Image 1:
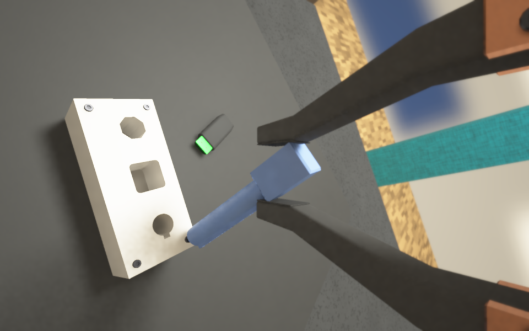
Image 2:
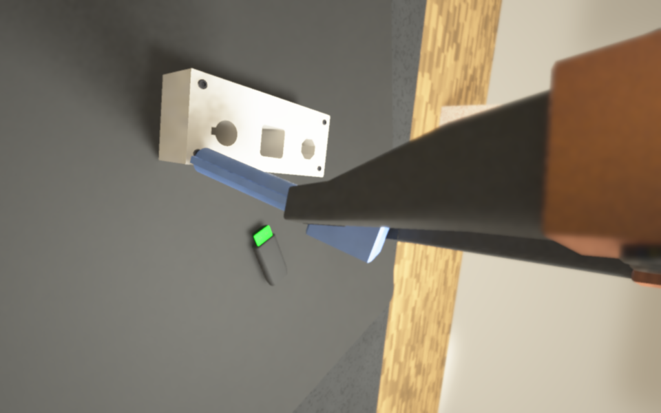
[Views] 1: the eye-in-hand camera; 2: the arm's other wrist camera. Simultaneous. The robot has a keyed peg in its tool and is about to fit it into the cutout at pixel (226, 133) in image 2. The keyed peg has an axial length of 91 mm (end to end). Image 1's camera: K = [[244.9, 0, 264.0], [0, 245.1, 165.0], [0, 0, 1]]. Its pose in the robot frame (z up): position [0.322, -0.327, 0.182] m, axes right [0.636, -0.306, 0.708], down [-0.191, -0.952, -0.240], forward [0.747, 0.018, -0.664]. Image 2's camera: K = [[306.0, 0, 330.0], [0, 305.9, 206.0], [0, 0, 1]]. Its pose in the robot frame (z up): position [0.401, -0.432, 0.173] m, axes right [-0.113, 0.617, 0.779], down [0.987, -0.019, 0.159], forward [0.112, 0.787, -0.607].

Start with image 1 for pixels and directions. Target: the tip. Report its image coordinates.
(195, 236)
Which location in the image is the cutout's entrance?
(163, 224)
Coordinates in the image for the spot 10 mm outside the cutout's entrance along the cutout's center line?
(170, 223)
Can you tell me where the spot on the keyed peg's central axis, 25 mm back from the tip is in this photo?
(219, 218)
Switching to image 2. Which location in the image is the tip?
(204, 160)
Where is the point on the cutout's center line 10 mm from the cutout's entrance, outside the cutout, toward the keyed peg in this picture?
(238, 133)
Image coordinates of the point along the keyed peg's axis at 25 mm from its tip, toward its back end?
(245, 178)
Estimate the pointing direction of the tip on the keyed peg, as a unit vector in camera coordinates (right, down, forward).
[-0.88, -0.37, 0.30]
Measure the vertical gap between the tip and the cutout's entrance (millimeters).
5.3 mm
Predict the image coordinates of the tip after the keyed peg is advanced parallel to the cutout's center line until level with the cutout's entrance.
(198, 159)
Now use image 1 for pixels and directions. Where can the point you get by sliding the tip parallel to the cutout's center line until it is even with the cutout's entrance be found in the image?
(191, 236)
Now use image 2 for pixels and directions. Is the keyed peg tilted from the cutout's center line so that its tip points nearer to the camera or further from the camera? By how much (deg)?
nearer, 17 degrees
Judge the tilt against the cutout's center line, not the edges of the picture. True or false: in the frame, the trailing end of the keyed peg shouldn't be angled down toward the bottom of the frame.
True
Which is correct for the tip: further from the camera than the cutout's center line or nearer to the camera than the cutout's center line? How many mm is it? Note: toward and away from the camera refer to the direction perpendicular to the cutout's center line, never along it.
nearer, 15.3 mm
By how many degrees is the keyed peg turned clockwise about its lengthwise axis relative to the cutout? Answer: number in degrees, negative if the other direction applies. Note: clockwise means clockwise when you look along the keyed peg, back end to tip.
1
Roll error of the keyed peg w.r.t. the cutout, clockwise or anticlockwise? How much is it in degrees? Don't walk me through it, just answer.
clockwise, 1 degree
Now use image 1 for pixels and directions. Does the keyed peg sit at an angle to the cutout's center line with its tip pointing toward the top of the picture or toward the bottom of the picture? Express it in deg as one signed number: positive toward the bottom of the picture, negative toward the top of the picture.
20
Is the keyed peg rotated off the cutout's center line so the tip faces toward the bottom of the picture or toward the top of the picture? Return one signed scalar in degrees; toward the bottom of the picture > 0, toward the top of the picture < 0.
20
